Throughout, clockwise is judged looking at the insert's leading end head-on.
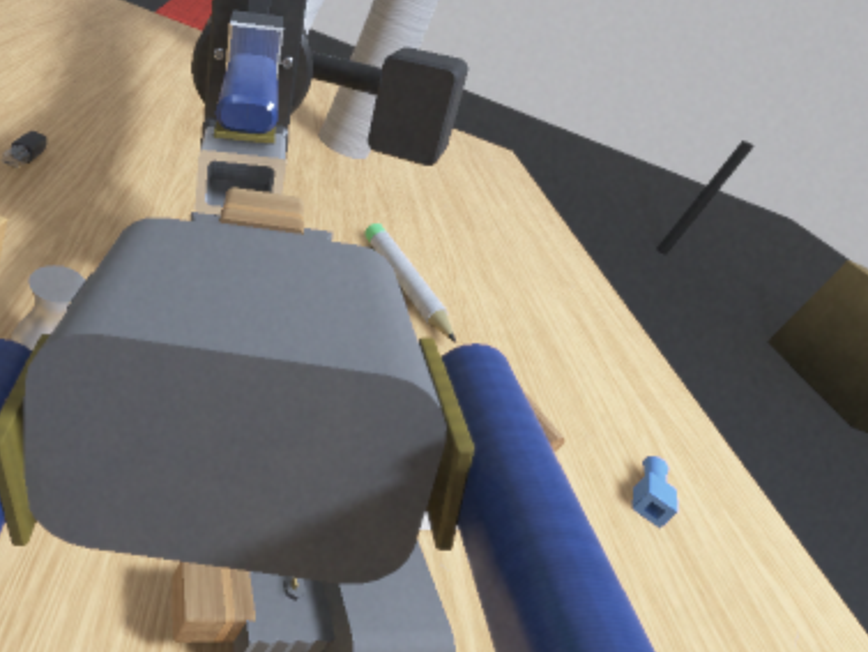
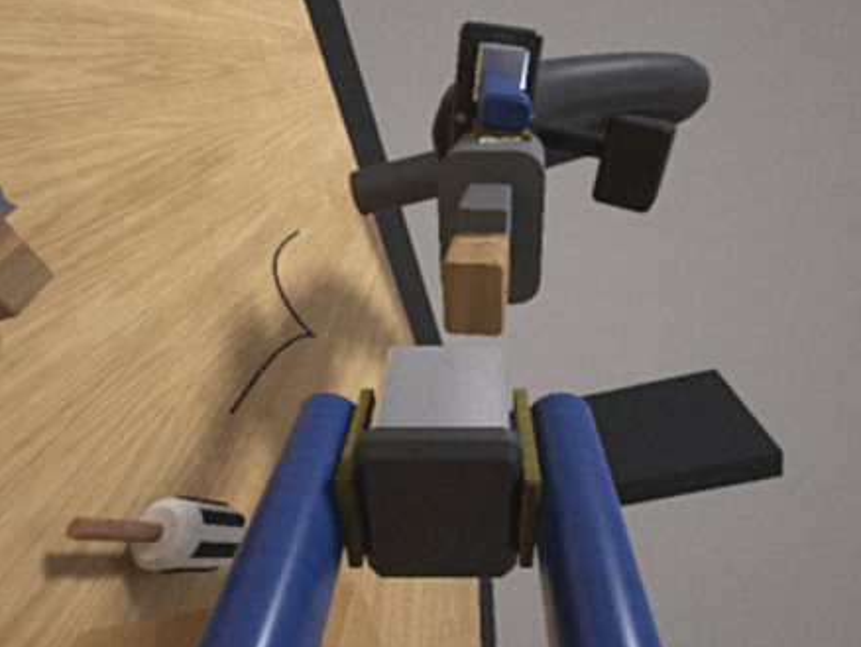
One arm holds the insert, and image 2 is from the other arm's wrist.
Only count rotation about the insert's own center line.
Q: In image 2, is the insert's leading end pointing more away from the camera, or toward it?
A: toward

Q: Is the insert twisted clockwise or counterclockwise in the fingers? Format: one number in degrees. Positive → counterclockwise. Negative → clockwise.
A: +7

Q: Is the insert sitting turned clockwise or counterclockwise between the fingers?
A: counterclockwise
